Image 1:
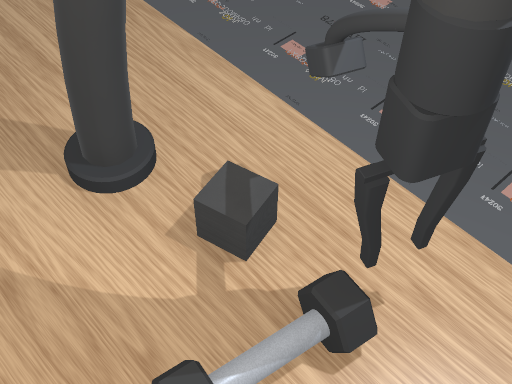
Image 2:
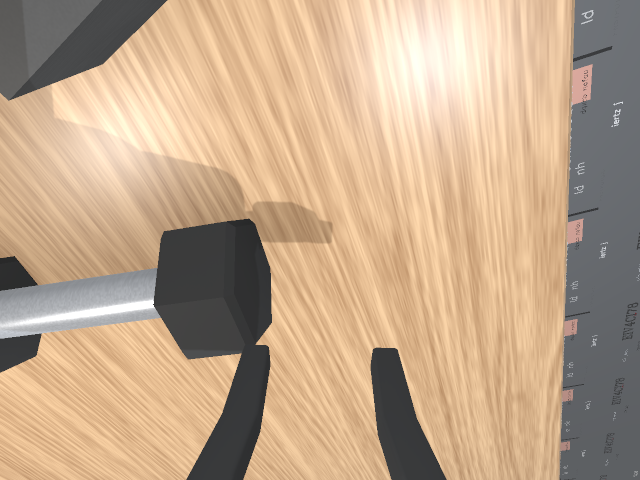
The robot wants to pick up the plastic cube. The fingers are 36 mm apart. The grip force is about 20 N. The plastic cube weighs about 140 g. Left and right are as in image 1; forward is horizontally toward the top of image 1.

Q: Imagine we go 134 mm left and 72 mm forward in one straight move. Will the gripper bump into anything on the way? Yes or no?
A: No
